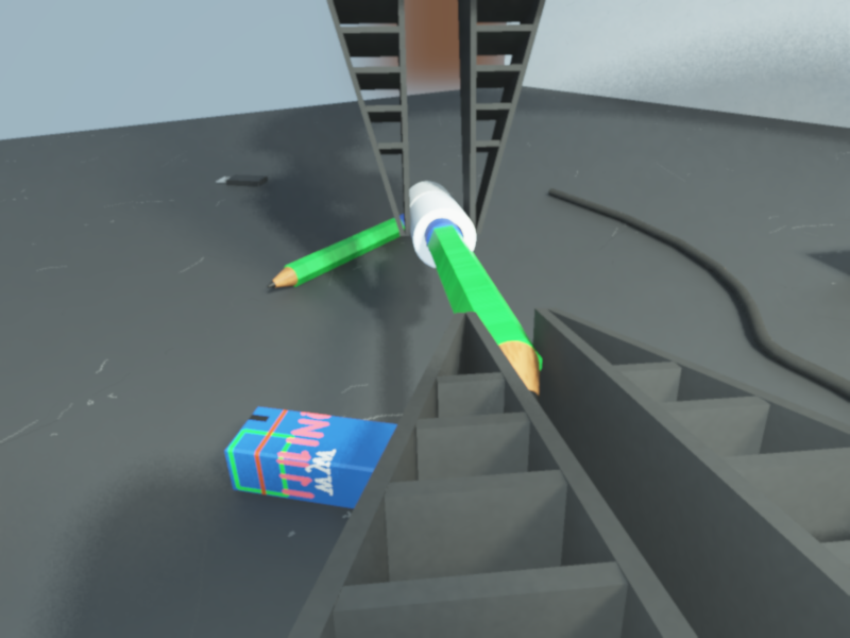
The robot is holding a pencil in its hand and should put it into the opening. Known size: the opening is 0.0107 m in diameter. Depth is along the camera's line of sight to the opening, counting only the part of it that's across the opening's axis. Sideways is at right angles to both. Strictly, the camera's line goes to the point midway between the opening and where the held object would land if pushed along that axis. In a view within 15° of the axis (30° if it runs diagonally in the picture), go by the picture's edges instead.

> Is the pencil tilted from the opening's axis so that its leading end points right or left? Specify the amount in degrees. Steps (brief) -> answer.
Leading end at [441, 233]
50 mm back along its center line: [472, 294]
If it were straight, that would be at [471, 294]
The difference has a component of 0.8 px right
At about 5.31 px/mm, that's 0.8 / 5.31 = 0.2 mm
Its back end leans asin(0.2 / 50) = 0° that way
So: 0°

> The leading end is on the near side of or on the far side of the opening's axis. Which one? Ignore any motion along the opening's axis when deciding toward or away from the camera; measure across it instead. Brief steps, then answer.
Leading end at [441, 233], opening at [444, 239]
Gap along the axis ≈ 0.9 mm
Pushed straight in, it lands at [440, 233]
Its miss has a component of 7.8 px to the near side
Scale that way ≈ 3.58 px/mm
Offset = 7.8 / 3.58 = 2.2 mm
So: near side
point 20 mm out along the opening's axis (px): [455, 259]
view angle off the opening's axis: 15°
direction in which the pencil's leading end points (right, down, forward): [-0.10, -0.36, 0.93]
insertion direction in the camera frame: [-0.09, -0.36, 0.93]
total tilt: 0°
